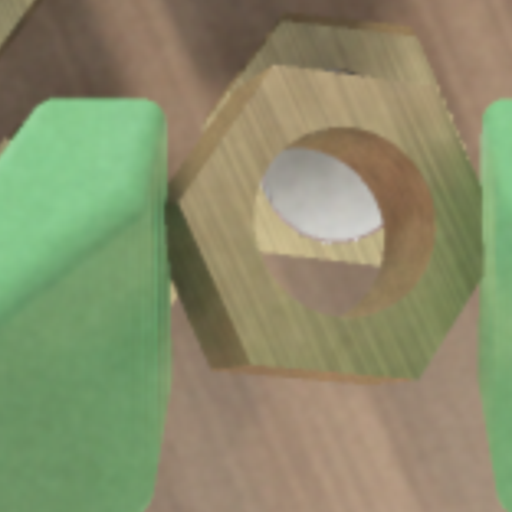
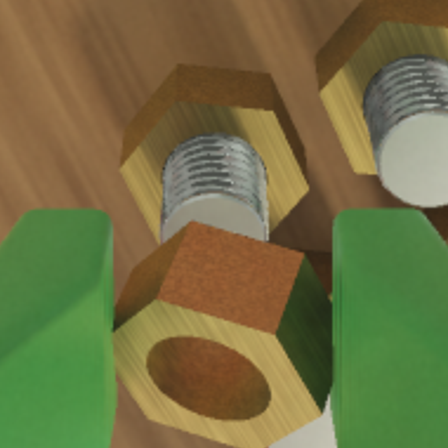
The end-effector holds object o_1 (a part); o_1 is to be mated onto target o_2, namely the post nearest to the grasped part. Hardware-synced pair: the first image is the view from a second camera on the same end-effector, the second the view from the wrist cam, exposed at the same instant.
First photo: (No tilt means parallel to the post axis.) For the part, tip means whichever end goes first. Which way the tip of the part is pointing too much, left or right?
It points too much to the left.

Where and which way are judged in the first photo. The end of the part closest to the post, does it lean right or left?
It leans left.

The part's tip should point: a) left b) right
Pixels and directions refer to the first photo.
b

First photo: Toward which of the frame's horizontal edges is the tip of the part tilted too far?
Toward the bottom edge

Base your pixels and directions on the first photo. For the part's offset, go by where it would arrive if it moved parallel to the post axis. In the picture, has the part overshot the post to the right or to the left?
It has overshot to the left.

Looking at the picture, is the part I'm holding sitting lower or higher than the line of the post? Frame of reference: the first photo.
lower

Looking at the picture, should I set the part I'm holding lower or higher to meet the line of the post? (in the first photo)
higher
